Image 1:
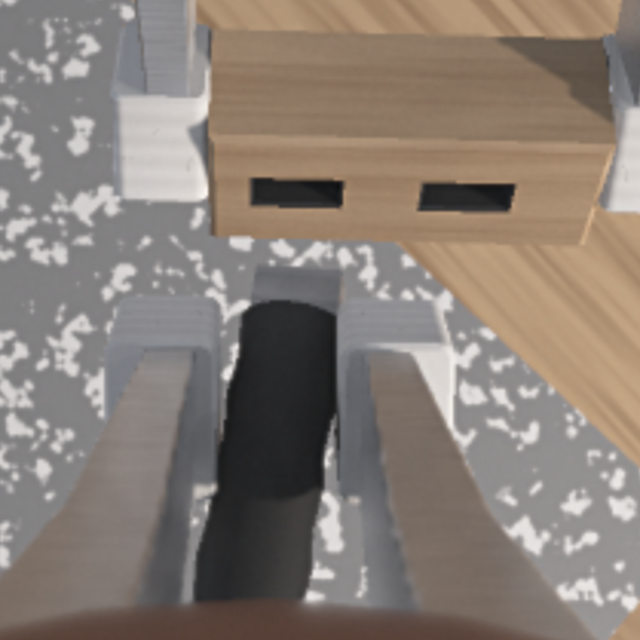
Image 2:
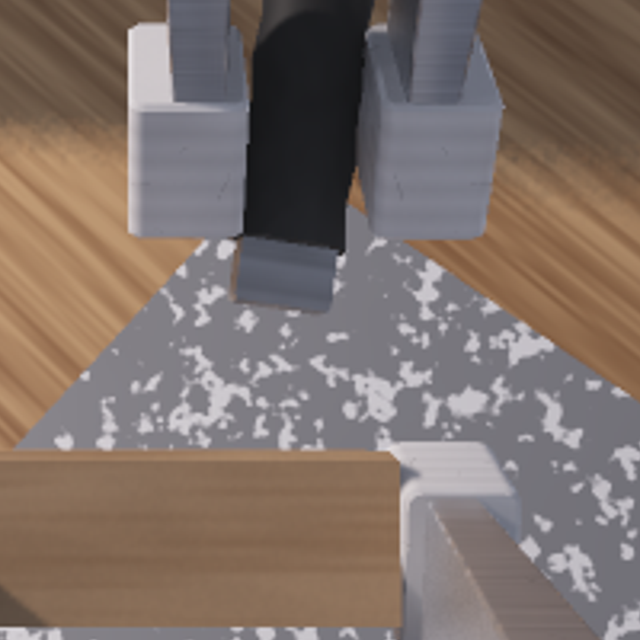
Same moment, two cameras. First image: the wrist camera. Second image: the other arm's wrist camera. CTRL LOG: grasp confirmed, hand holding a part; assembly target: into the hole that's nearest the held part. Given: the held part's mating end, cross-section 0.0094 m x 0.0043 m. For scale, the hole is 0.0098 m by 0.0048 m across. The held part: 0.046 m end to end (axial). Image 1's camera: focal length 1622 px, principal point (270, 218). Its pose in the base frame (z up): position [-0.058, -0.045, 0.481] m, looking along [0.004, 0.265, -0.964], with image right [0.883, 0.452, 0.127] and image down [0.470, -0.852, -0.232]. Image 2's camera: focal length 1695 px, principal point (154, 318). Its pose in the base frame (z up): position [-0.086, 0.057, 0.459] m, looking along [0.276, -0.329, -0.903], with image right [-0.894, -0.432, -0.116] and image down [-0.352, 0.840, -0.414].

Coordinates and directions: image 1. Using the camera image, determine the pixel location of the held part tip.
(301, 277)
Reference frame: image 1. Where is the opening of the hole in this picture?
(296, 193)
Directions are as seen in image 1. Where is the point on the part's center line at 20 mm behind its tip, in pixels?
(273, 444)
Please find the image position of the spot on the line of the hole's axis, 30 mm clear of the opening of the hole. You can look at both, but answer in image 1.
(293, 427)
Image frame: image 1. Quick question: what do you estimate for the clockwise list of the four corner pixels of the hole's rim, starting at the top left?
(253, 180), (340, 182), (338, 206), (253, 204)
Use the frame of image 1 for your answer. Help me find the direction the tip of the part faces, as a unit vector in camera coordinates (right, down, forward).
[0.15, -0.83, 0.54]
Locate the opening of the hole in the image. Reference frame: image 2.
(281, 451)
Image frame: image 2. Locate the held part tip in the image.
(278, 307)
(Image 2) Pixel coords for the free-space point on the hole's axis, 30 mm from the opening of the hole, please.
(280, 148)
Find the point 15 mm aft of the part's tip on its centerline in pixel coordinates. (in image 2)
(298, 155)
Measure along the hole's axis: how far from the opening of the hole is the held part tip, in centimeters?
1.39 cm
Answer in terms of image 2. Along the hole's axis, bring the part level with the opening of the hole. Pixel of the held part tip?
(279, 451)
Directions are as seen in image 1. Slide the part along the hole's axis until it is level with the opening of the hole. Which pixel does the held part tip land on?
(302, 173)
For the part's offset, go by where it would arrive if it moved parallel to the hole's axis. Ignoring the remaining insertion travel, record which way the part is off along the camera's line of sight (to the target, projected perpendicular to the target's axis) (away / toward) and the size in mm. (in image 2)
Toward, 4.0 mm
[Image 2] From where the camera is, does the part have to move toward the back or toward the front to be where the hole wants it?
back
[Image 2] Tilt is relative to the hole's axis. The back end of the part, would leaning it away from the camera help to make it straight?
No
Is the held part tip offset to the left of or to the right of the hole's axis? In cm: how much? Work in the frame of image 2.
0.03 cm left
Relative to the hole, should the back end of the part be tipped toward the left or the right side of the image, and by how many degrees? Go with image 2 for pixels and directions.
Toward the left side, 8 degrees
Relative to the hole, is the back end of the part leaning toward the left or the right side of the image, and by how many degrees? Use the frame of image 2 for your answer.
Toward the right side, 8 degrees
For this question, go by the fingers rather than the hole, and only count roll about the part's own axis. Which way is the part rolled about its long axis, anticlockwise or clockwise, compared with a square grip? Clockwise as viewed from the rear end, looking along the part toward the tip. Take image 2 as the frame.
Anticlockwise
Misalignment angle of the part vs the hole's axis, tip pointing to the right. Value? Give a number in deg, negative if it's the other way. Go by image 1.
+8
